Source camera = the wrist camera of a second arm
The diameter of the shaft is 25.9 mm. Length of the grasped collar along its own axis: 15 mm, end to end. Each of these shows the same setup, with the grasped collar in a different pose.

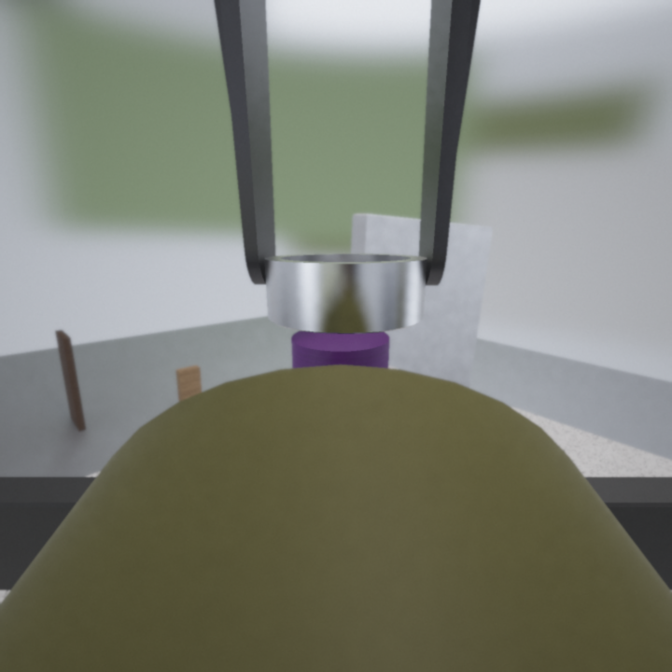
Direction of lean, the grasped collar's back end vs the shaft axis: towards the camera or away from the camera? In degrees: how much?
0°
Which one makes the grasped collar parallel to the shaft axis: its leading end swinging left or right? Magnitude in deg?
0°
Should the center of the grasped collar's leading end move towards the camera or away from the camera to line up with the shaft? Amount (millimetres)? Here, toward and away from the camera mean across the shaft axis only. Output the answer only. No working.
Towards, 1.8 mm
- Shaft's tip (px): x=340, y=336

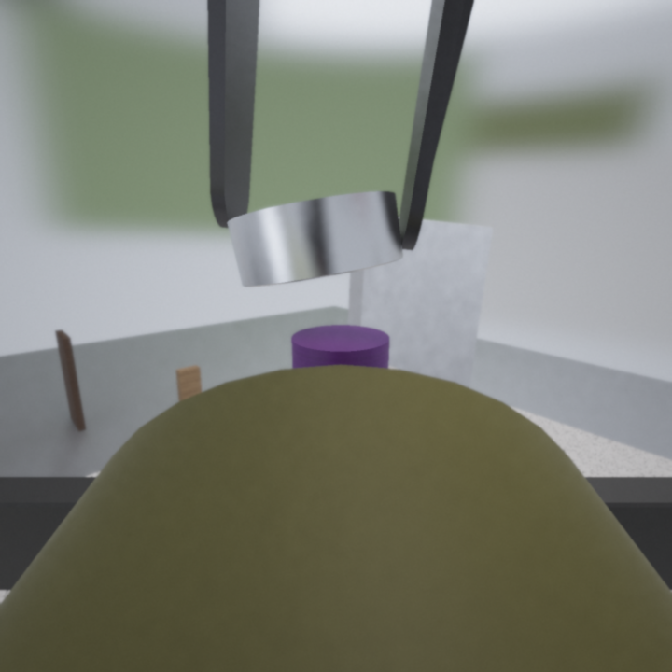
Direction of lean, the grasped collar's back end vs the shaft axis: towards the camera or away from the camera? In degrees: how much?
Away, 1°
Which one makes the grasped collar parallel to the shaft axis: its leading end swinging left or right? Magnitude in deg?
Left, 10°
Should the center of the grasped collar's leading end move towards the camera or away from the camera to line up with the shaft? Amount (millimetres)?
Towards, 0.4 mm
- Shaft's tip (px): x=340, y=336

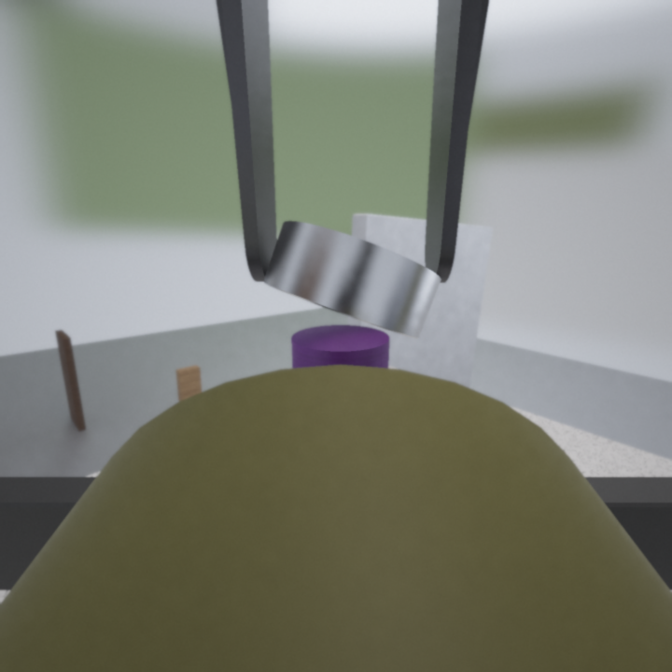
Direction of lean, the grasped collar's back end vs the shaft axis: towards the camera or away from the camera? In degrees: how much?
Away, 10°
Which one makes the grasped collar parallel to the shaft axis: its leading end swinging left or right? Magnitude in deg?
Right, 20°
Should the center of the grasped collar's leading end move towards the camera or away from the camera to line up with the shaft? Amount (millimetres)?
Away, 3.1 mm
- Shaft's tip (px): x=340, y=336

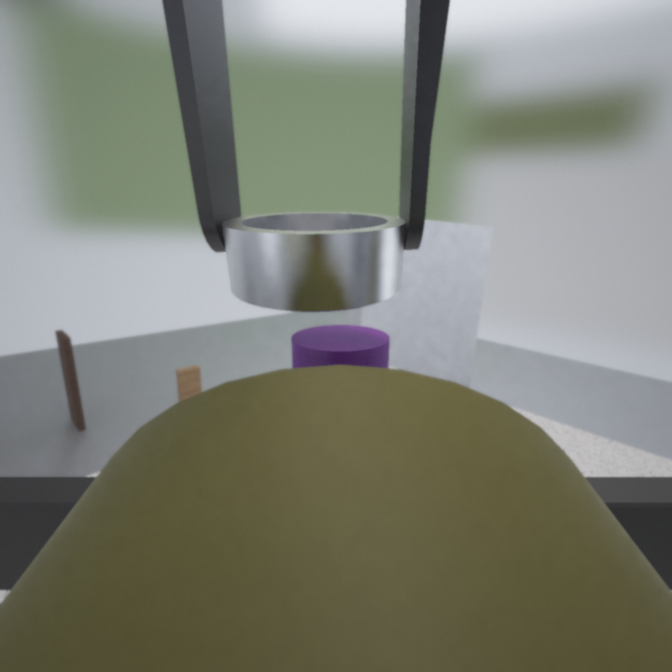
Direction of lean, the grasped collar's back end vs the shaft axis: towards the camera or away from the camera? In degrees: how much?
Towards, 9°
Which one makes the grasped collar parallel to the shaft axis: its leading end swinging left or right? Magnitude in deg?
0°
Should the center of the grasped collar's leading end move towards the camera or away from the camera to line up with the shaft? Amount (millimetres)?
Away, 3.8 mm
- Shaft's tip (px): x=340, y=336

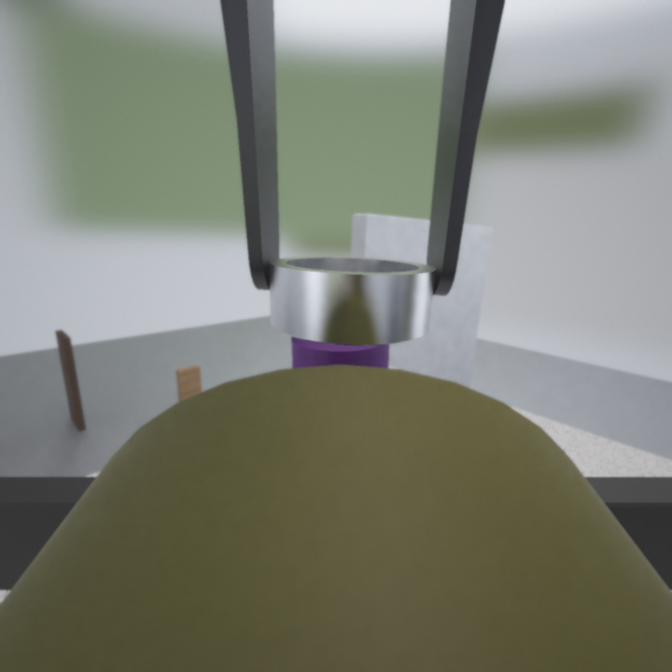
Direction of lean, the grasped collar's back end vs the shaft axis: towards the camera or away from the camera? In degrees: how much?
Towards, 1°
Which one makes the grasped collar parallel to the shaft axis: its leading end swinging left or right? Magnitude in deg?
Right, 2°
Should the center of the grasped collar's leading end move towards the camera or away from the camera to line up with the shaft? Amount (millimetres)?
Away, 0.5 mm
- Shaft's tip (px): x=340, y=336

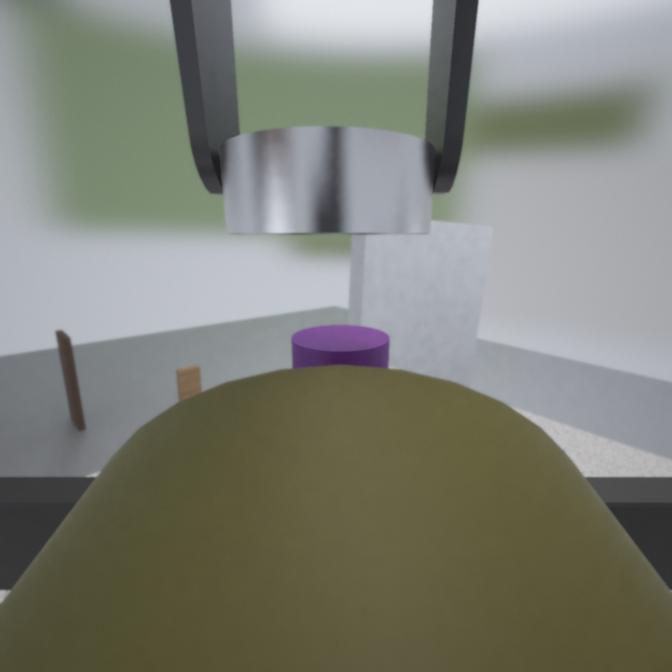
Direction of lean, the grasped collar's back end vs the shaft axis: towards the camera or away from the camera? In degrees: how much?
0°
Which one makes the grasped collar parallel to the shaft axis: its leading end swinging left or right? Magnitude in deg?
0°
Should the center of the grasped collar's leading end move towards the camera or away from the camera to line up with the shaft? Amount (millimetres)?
Away, 15.1 mm
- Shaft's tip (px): x=340, y=336

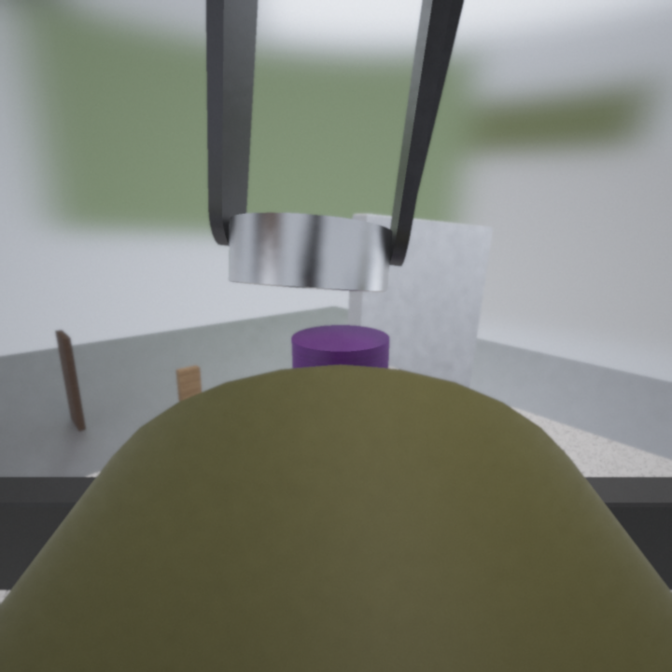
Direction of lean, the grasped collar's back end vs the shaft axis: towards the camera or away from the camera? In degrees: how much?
Away, 6°
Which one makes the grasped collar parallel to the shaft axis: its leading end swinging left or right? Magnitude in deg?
Right, 4°
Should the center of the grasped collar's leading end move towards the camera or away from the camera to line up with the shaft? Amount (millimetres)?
Towards, 2.6 mm
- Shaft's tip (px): x=340, y=336

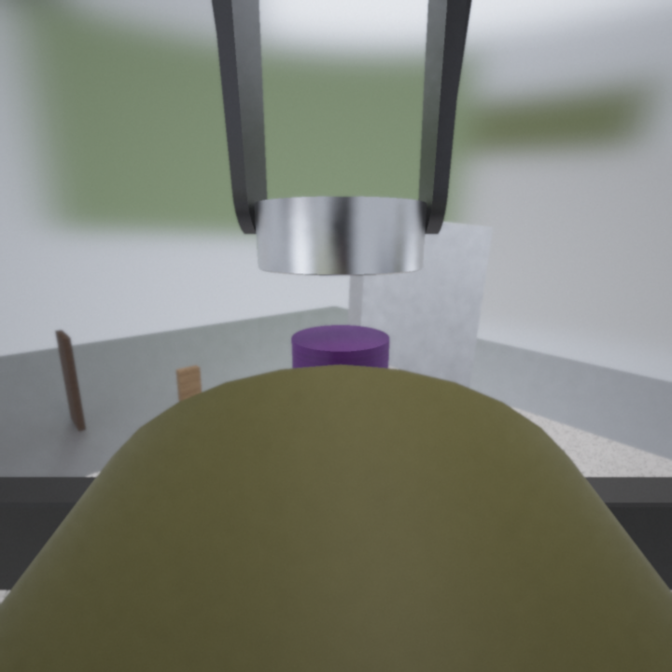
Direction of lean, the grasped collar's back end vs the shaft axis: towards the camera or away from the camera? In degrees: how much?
0°
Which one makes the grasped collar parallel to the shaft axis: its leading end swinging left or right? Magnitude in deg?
0°
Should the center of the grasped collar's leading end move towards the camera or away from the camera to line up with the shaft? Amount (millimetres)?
0.0 mm
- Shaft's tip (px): x=340, y=336
